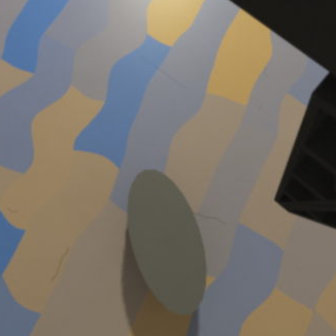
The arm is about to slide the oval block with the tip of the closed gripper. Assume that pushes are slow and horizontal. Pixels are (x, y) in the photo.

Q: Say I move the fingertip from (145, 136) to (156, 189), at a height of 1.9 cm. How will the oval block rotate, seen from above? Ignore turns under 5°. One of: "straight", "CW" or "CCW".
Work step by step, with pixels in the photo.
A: In the photo, it goes mostly down.
The center of mass is at (164, 237).
The push's line passes through the center of mass.
Pushing down, through the center of mass, slides it with almost no turn.
Answer: straight
